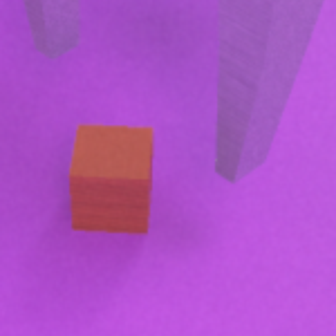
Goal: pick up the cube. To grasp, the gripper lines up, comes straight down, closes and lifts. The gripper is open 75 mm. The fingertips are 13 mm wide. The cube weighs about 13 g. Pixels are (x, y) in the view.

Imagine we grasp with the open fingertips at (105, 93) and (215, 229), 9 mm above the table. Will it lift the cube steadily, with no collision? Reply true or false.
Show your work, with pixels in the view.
Way in: clear.
The fingers overlap it by 15 mm from their tips.
They only catch its edge, so the first finger pushes it aside.
Answer: false
